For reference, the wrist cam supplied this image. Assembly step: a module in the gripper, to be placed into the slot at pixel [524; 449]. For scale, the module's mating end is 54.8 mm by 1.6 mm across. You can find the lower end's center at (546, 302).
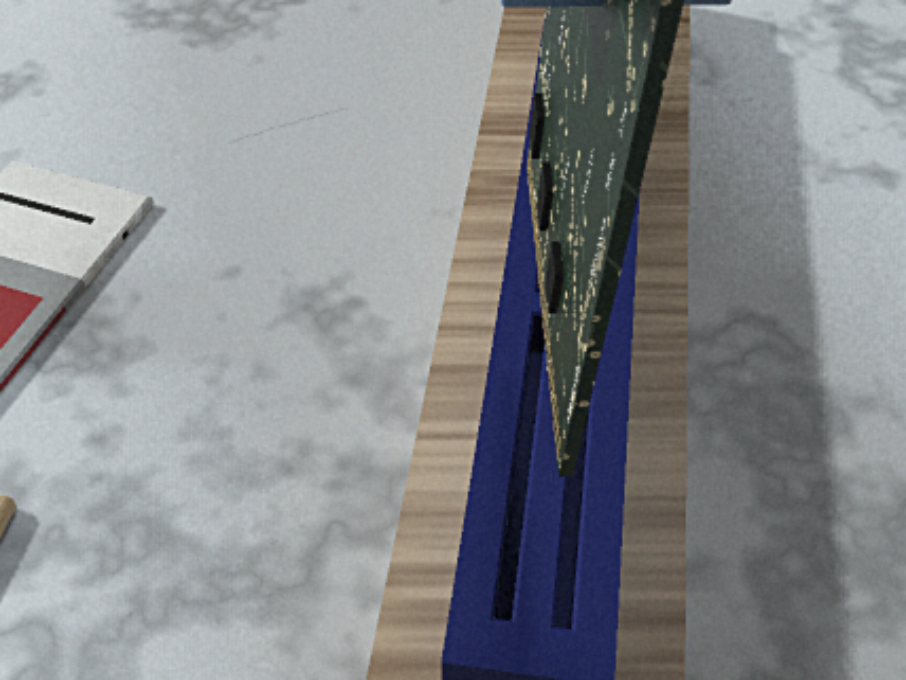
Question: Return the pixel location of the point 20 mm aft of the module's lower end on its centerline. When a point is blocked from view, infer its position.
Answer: (566, 183)
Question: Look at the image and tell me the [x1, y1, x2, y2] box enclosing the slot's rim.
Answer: [494, 314, 547, 618]
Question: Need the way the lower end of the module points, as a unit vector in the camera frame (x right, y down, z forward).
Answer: [-0.03, 0.63, 0.78]
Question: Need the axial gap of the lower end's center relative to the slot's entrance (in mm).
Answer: 27
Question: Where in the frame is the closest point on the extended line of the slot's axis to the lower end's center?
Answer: (537, 323)
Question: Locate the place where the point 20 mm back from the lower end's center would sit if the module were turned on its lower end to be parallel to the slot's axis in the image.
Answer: (560, 182)
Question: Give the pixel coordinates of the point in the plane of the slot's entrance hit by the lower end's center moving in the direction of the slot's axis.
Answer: (532, 430)
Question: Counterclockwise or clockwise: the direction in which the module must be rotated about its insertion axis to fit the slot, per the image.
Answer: clockwise
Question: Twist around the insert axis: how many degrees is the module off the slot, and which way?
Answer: 10°, counterclockwise
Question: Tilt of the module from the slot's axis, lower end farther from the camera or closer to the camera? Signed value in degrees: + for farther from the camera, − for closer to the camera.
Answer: 0
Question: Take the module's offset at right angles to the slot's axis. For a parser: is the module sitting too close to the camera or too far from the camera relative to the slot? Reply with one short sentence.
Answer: It is too far from the camera.
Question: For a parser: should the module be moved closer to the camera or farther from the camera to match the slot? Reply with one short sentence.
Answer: It should be moved closer to the camera.
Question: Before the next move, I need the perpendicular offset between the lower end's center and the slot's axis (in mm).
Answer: 4
